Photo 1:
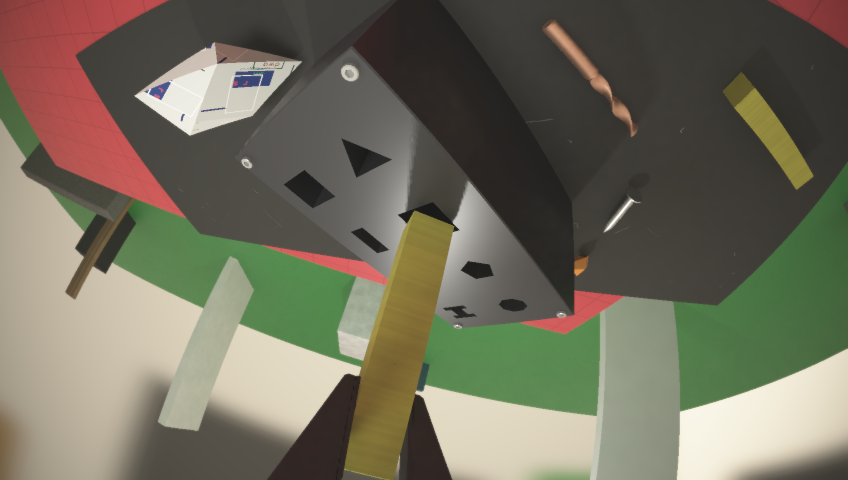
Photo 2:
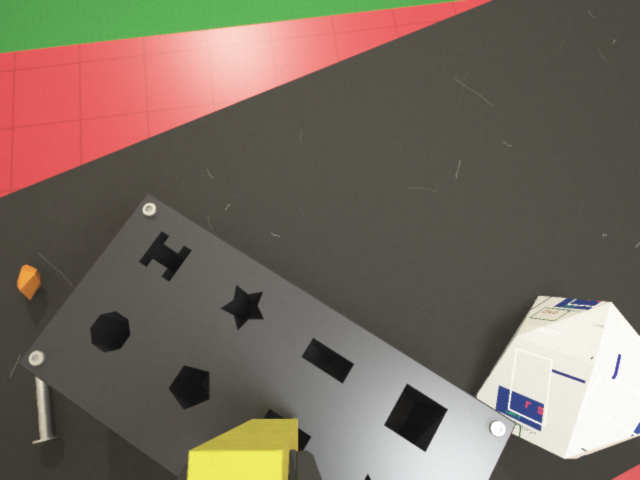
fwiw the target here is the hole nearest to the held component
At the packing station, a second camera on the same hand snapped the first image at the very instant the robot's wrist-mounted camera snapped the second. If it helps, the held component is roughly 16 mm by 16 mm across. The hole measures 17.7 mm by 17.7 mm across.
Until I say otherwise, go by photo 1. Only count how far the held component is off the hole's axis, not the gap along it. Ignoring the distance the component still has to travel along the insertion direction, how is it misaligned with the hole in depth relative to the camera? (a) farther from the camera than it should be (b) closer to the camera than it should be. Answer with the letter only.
a
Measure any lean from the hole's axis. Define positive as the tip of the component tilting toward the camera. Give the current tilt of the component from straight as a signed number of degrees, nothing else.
2
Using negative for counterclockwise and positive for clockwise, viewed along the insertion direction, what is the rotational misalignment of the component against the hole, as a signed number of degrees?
-32°
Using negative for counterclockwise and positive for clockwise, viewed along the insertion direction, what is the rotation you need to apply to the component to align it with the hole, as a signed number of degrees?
+32°
